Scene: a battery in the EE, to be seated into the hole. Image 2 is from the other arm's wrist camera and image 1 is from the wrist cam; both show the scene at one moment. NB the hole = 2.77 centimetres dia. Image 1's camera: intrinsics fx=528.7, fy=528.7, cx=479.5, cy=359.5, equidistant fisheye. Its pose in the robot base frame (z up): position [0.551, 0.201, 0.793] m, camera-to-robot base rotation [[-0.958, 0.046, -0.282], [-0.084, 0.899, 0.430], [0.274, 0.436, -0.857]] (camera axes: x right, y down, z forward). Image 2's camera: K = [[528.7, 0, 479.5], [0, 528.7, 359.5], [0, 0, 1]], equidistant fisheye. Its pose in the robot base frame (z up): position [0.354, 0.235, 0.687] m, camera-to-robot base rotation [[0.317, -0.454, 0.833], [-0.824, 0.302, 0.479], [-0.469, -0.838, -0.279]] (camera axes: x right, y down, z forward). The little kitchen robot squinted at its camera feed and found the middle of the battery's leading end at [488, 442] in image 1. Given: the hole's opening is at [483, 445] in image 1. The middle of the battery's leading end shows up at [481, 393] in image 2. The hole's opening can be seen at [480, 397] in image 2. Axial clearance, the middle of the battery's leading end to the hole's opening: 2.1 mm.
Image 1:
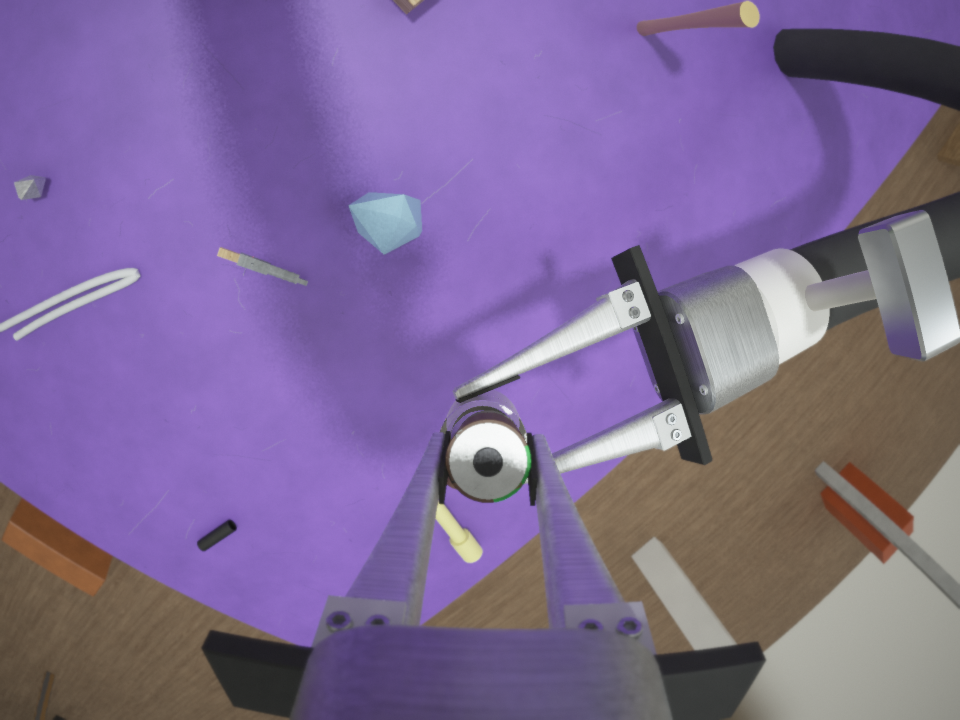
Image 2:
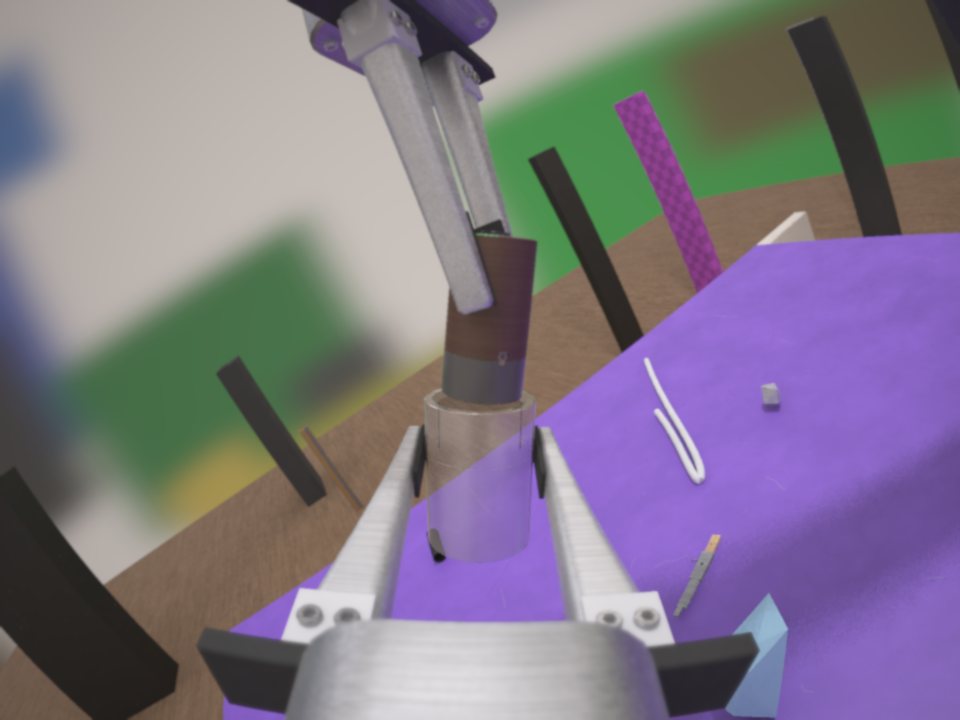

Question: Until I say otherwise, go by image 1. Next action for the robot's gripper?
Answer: Swing the battery's back end 5° toward the bottom of the picture, pivoting on its tip. Shift the battery 2 mm to the left and 1 mm toward the bottom of the picture. Then push it straight in.
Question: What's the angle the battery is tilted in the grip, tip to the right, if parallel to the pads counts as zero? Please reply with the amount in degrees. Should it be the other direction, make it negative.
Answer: 0
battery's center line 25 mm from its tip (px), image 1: [488, 451]
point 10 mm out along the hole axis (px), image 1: [483, 450]
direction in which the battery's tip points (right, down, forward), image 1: [0.02, 0.04, 1.00]
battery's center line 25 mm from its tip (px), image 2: [488, 316]
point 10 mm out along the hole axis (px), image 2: [480, 367]
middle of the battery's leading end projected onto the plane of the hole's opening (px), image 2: [481, 399]
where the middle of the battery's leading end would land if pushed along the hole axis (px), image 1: [488, 441]
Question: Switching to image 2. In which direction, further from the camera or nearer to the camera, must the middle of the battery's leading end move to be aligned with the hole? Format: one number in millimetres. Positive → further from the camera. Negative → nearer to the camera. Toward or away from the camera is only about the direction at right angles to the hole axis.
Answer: +2
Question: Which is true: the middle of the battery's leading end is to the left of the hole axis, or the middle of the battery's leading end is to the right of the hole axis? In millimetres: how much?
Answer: 0 mm
